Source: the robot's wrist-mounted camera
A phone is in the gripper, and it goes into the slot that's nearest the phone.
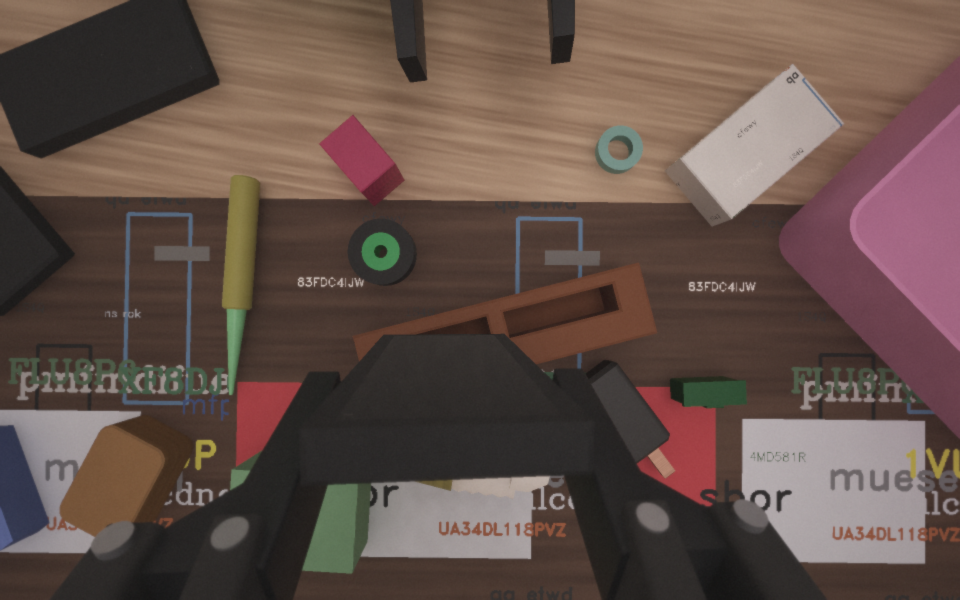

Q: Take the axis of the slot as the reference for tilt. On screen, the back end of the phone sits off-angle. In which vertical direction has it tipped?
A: Down

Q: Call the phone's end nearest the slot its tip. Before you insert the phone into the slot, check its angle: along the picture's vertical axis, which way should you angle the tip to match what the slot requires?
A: Down

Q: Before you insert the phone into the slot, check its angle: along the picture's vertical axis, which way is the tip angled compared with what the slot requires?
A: Up

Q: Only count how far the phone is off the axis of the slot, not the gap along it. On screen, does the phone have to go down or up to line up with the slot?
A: Down

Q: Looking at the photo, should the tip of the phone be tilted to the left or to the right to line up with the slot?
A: To the right.

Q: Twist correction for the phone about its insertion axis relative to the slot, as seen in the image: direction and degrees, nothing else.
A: counterclockwise 14°

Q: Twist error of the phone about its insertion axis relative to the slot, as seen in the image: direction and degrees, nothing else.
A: clockwise 14°

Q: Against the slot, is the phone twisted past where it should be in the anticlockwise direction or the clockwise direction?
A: clockwise

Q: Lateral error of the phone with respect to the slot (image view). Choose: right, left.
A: Right
